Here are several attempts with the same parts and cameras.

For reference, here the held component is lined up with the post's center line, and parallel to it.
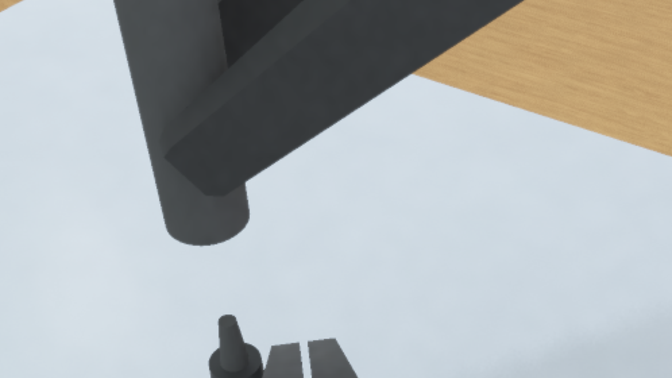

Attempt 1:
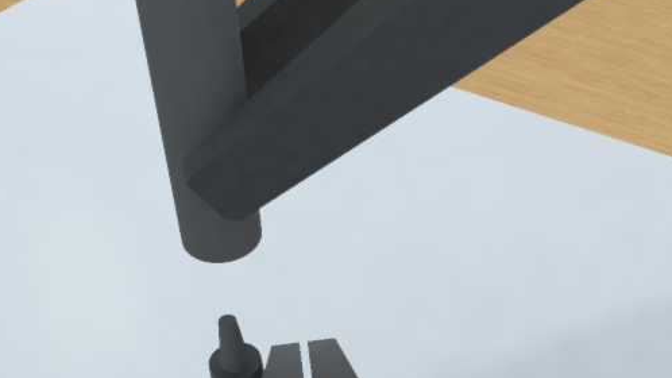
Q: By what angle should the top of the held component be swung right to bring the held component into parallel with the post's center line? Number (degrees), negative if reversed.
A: -1.2
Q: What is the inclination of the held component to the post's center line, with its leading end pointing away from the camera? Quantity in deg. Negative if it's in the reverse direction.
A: +2.6
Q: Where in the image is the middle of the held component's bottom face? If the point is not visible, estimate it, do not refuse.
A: (222, 237)
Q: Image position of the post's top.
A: (227, 320)
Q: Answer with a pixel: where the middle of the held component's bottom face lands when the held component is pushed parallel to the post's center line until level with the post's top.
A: (233, 301)

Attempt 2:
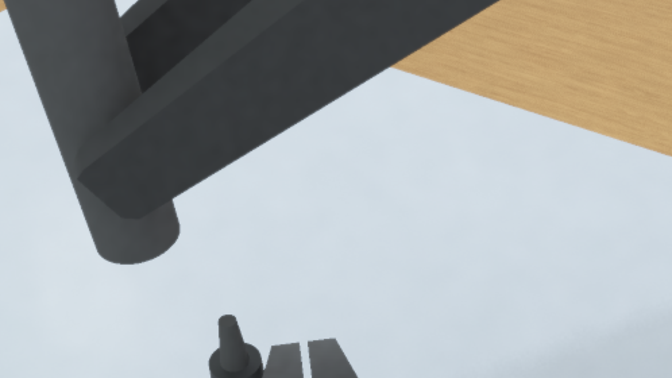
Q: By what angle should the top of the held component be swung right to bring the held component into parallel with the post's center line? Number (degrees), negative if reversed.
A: +3.1
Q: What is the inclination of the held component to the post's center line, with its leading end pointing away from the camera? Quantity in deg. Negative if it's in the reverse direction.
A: -0.8
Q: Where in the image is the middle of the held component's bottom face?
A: (138, 237)
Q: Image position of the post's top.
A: (227, 320)
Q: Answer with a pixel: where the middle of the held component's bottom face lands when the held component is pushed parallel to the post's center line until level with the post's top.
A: (164, 336)

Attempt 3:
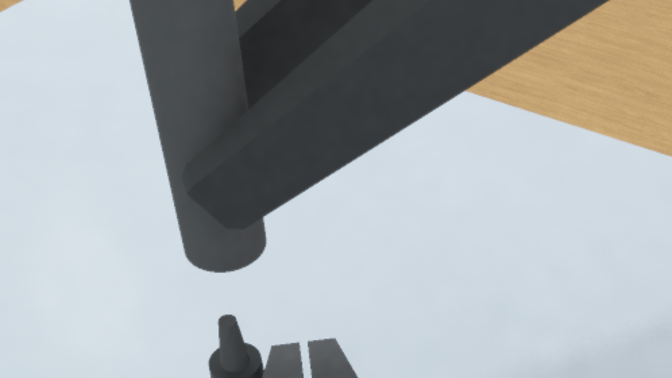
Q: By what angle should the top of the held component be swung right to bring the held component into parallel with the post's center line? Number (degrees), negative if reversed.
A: -0.1
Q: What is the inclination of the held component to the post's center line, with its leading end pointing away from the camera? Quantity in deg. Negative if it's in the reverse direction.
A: +1.7
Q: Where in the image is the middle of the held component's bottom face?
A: (225, 245)
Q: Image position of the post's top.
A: (227, 320)
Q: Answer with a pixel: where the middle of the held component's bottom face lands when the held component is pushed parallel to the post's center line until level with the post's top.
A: (238, 317)

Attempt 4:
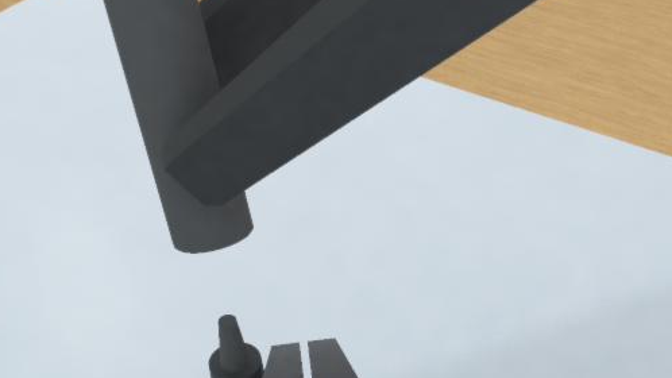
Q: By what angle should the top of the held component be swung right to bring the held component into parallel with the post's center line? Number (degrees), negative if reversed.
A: +3.9
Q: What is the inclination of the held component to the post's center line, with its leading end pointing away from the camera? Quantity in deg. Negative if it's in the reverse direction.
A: -19.0
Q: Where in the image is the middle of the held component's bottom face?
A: (214, 237)
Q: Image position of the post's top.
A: (227, 320)
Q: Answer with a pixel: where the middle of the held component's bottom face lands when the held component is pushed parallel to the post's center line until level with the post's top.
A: (228, 312)

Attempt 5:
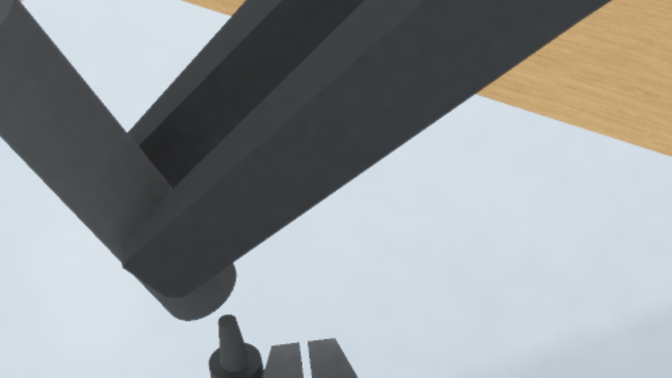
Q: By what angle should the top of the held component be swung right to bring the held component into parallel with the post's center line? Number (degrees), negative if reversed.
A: +21.2
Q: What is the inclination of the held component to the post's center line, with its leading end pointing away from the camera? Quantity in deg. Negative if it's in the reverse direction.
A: +5.5
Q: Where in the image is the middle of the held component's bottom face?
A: (201, 288)
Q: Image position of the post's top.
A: (227, 320)
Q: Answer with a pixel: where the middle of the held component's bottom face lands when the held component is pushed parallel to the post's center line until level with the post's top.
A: (209, 325)

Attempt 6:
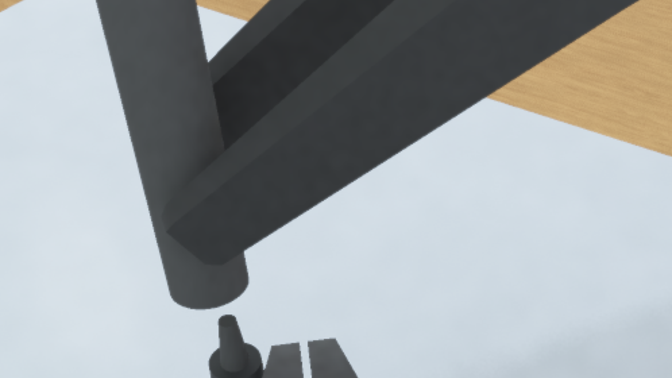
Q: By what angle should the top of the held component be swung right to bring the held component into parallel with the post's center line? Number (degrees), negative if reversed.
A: +0.9
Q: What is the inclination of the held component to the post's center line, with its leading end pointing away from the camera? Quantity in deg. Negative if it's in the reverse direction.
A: -6.9
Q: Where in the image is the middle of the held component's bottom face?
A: (209, 286)
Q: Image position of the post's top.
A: (227, 320)
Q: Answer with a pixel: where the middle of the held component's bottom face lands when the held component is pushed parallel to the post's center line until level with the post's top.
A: (217, 323)

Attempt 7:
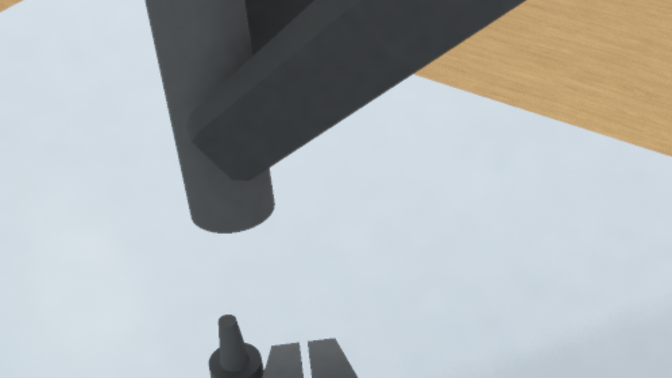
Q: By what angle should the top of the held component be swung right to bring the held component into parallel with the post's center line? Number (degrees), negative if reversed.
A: +0.5
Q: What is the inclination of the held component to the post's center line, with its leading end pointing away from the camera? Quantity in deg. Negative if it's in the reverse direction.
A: -6.0
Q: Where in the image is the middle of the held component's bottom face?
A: (233, 211)
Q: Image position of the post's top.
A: (227, 320)
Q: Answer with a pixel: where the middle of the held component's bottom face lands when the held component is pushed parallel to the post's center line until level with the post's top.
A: (250, 314)
